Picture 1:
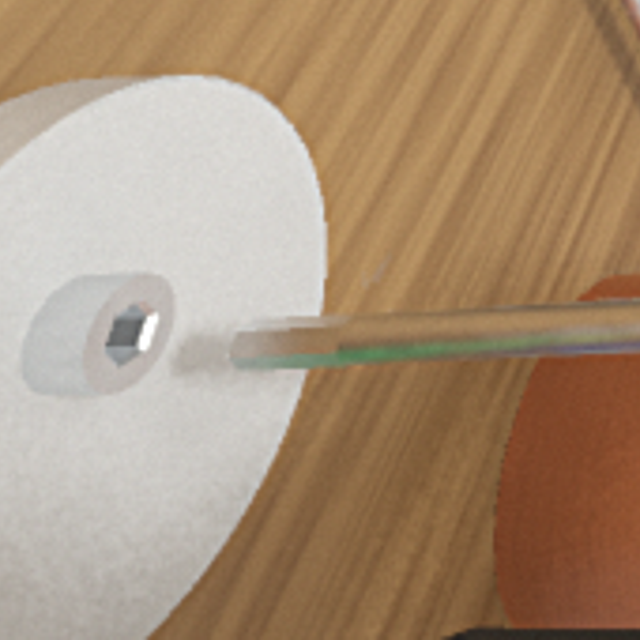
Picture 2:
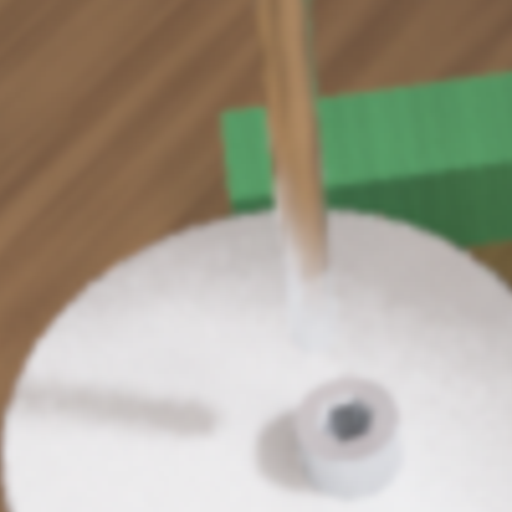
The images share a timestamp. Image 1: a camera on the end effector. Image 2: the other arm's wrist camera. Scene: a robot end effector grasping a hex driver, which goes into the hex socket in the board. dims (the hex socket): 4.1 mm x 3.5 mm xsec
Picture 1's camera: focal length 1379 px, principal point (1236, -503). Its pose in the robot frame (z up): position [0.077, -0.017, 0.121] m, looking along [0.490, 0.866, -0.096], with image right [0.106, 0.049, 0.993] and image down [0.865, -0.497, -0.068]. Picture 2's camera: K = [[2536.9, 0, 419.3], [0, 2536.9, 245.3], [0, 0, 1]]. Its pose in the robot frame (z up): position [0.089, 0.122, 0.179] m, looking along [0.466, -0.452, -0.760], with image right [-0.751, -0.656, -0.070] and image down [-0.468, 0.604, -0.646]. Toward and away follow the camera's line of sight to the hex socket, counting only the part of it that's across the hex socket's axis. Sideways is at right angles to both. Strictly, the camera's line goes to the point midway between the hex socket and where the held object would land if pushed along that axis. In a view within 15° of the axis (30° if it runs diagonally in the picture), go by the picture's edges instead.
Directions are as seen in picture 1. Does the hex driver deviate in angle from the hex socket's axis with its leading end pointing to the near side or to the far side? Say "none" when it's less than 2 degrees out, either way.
Far side
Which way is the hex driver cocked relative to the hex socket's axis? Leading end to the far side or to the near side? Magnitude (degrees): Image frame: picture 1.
Far side, 3 degrees
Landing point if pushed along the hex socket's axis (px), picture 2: (325, 406)
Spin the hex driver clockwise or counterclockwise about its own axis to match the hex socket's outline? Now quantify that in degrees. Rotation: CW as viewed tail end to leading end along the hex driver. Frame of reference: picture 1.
Counterclockwise, 2 degrees
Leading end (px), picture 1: (244, 345)
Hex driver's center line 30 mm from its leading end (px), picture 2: (289, 83)
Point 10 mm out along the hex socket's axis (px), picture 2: (334, 342)
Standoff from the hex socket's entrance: 9 mm
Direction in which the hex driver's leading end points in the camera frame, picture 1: [-0.98, 0.12, 0.12]
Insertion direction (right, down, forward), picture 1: [-0.99, 0.07, 0.10]
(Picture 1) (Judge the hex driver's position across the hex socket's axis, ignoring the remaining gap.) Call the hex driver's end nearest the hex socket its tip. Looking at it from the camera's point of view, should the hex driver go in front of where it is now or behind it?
front
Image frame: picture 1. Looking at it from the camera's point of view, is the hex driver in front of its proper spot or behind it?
behind
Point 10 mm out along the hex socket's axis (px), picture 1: (243, 331)
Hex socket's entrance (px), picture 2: (346, 418)
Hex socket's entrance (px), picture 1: (131, 332)
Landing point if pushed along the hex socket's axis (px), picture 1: (145, 346)
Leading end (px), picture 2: (314, 338)
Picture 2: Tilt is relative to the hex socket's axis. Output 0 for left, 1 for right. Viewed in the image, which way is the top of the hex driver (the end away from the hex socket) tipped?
1
